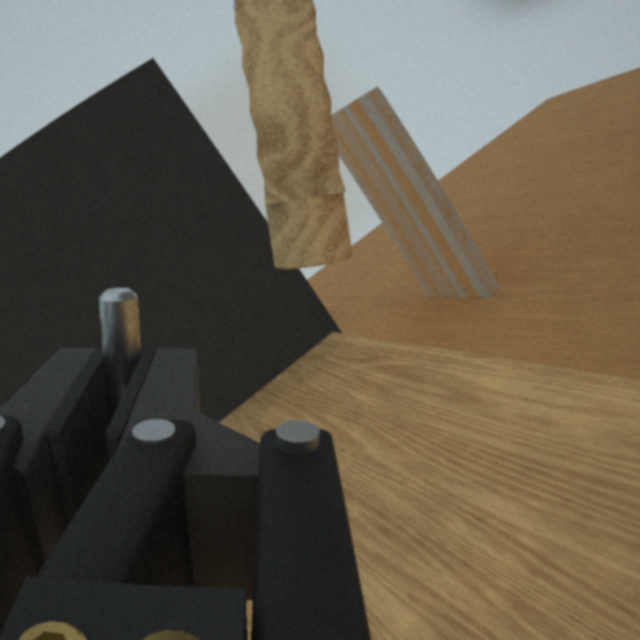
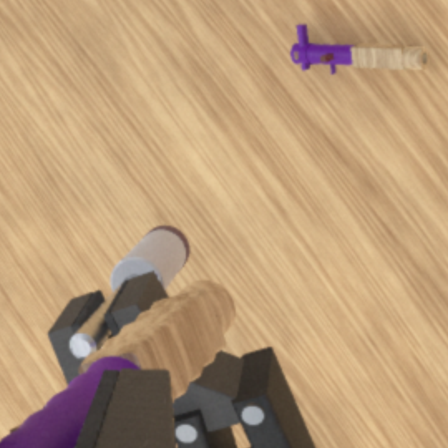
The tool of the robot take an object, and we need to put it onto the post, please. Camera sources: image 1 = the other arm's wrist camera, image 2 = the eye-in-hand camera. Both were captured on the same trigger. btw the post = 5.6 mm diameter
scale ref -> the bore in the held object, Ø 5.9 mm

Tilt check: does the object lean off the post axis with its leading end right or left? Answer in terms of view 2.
right

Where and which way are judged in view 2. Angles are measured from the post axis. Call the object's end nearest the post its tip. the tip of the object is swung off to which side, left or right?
right

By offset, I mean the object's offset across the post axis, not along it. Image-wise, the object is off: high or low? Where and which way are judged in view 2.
High

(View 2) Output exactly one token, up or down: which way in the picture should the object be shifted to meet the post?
down
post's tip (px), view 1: [117, 290]
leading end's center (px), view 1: [314, 261]
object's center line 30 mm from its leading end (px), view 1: [280, 49]
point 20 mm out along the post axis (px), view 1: [112, 148]
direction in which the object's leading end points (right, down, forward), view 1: [0.16, 0.96, 0.22]
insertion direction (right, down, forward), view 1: [0.00, 0.96, 0.28]
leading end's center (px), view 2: [206, 308]
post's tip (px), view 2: [81, 348]
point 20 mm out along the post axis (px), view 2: [45, 390]
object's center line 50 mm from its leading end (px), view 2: [74, 433]
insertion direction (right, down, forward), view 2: [0.16, -0.37, 0.91]
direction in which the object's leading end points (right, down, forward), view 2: [0.33, -0.36, 0.87]
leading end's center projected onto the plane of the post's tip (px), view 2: [210, 301]
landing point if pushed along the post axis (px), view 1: [313, 288]

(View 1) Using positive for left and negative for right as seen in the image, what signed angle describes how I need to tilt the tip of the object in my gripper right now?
9°

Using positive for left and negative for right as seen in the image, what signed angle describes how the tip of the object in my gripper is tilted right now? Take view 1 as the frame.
-9°
